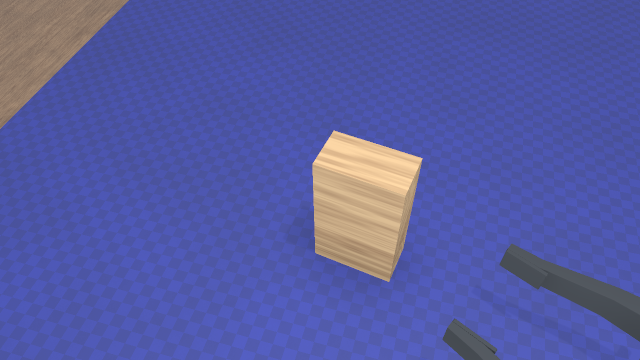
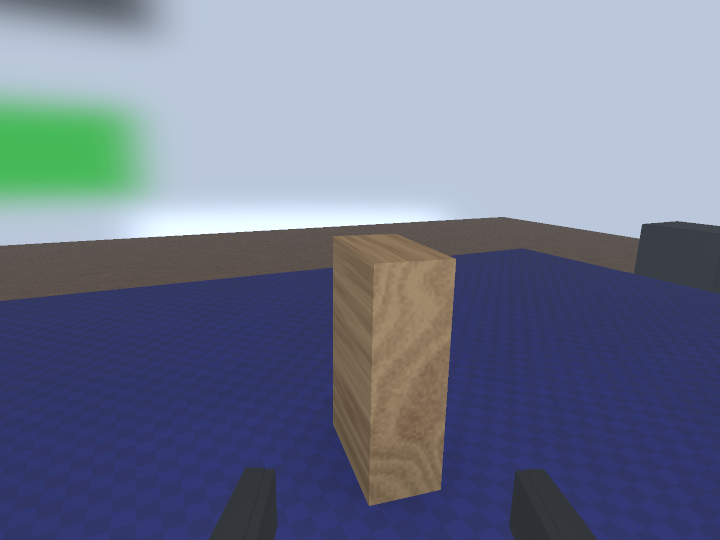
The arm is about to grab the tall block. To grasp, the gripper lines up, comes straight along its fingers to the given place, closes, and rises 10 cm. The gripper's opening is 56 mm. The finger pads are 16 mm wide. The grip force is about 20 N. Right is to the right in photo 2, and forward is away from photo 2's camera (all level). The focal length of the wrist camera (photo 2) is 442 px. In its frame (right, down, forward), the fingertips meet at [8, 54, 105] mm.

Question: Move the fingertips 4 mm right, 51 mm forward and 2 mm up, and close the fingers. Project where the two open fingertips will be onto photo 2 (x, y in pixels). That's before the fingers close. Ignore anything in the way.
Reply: [315, 384] and [475, 386]

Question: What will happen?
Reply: The fingers miss it, and close on air.

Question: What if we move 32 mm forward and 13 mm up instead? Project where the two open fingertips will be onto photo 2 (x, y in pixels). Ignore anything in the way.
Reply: [294, 381] and [480, 383]

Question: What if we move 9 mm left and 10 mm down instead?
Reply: [241, 530] and [471, 531]

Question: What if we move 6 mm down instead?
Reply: [277, 518] and [509, 519]
